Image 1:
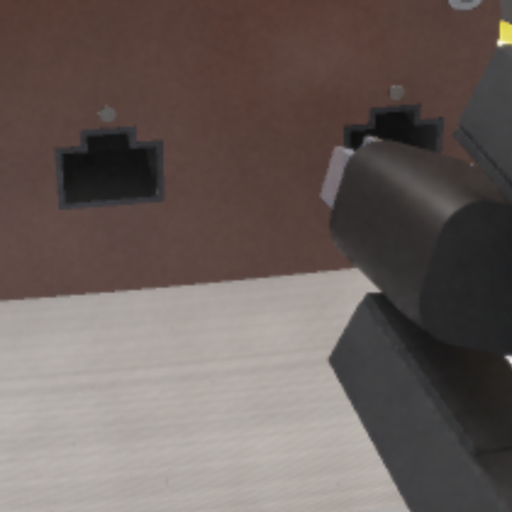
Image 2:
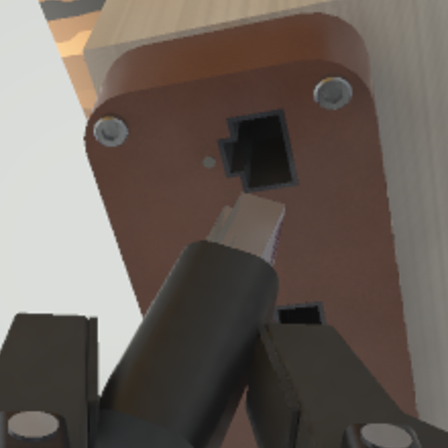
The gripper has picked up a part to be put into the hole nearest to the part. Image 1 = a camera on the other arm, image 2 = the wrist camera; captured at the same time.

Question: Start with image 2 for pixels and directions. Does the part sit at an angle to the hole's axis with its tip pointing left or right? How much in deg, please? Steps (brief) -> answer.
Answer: Tip at (258, 227)
30 mm back along its center line: (189, 367)
If it were straight, that would be at (247, 367)
The difference has a component of 58.8 px left
At about 8.1 px/mm, that's 58.8 / 8.1 = 7.3 mm
Its rear end leans asin(7.3 / 30) = 14° that way, so its tip points right
Final answer: 14° right
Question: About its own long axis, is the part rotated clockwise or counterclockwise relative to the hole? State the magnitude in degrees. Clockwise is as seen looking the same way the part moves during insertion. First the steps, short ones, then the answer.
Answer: Across its tip, its midline runs from (230, 219) to (287, 236)
Matched to the hole, that would run from (231, 227) to (287, 228)
So it's rolled about 20° clockwise
Final answer: 20° clockwise
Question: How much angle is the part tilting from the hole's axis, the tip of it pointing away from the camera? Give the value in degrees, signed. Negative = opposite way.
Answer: -4
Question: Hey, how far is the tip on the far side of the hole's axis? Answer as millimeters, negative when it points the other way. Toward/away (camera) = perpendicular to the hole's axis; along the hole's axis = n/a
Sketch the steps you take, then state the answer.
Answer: Image 2: tip at (258, 227), hole at (263, 152)
Image 1: tip at (370, 182), hole at (393, 151)
Let g be the gap along the axis, d the offset away from image 2's camera, and s the offset to the right in image 2
s ≈ 0.3 mm
In image 2 it looks 11.1 mm out along the axis: 0.5 g + 0.86 d = 11.1
In image 1 it looks 1.5 mm out along the axis: 0.5 g - 0.65 d + 0.57 s = 1.5
Solving: g = 11.1 mm, d = 6.5 mm
Final answer: 6.5
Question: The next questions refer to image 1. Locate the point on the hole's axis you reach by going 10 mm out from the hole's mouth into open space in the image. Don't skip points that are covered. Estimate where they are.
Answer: (416, 184)
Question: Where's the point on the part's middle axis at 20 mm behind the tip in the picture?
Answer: (421, 218)
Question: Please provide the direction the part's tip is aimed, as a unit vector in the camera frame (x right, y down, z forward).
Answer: [-0.20, -0.09, 0.97]
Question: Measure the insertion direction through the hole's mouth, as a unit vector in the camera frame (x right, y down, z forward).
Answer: [-0.21, -0.34, 0.92]
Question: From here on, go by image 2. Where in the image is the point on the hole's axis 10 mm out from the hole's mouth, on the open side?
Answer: (260, 187)
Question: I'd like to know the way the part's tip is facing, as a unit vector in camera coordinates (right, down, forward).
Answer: [0.39, -0.61, 0.69]
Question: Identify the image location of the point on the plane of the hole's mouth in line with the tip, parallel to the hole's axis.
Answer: (261, 187)
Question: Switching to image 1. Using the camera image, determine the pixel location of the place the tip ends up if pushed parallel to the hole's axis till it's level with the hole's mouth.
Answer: (347, 146)
